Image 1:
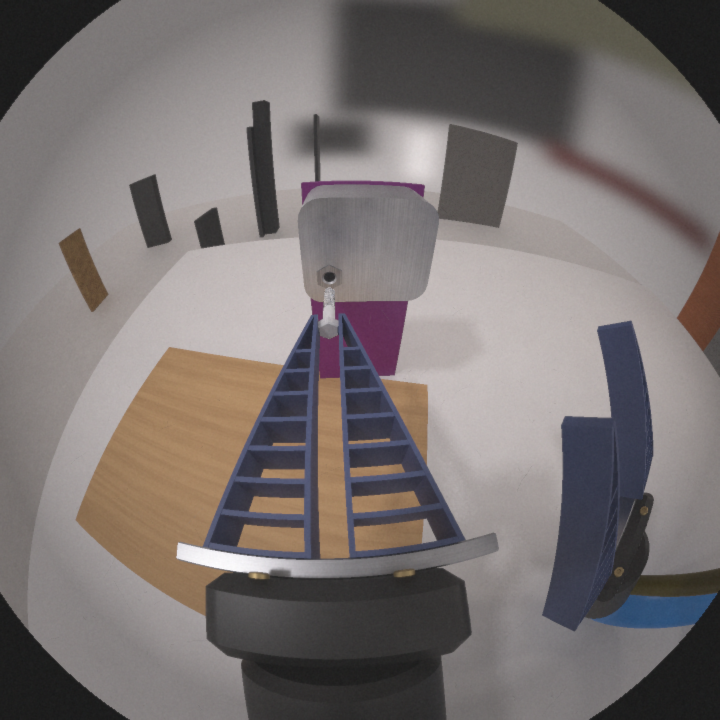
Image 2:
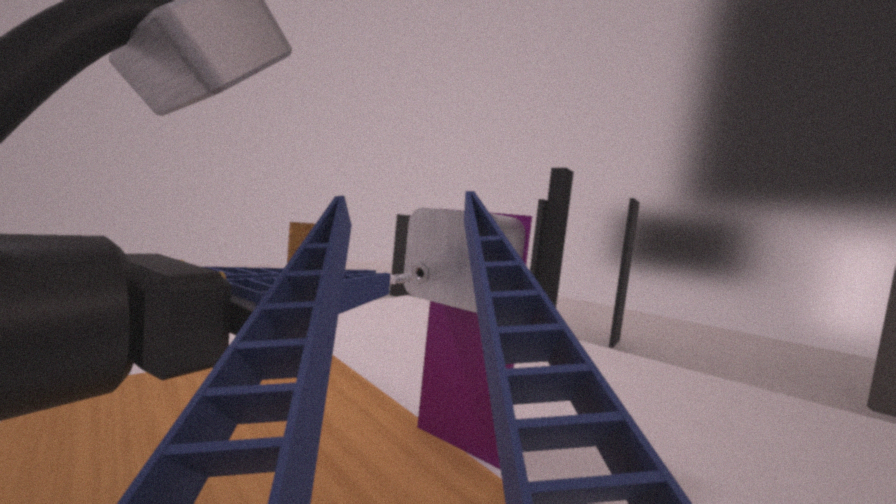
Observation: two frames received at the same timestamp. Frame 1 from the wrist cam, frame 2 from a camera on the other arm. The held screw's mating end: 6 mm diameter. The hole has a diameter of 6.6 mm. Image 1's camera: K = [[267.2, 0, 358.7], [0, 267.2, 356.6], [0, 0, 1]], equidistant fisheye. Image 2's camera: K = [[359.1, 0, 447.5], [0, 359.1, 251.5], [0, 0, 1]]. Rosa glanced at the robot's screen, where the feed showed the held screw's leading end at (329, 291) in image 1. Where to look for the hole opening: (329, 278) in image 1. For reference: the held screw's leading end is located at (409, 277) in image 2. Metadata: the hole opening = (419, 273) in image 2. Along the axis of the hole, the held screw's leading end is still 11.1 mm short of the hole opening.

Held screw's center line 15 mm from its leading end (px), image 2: (394, 279)
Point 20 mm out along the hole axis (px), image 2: (401, 275)
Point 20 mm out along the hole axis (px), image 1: (328, 297)
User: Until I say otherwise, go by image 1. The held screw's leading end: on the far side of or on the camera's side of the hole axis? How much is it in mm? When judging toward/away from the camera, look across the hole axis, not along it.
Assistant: Far side, 2.4 mm
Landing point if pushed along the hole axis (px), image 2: (419, 276)
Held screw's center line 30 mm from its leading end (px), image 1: (328, 326)
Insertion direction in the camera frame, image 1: [-0.07, -0.73, 0.68]
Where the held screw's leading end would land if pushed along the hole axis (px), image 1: (329, 281)
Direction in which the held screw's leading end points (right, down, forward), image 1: [-0.07, -0.72, 0.69]
